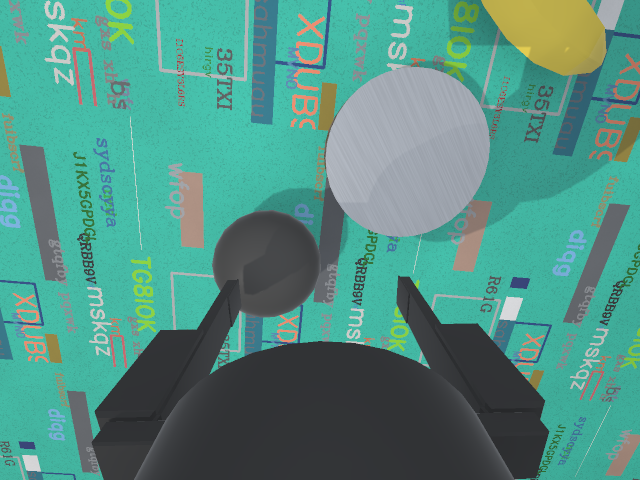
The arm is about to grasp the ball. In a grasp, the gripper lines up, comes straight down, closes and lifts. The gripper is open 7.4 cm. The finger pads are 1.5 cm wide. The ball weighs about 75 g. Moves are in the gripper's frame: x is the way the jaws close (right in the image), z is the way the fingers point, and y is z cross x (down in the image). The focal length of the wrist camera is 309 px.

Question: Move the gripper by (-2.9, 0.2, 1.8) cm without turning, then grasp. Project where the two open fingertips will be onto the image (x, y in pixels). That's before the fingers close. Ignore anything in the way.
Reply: (193, 281) and (333, 278)

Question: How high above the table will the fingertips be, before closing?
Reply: 5.1 cm

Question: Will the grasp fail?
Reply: Yes.
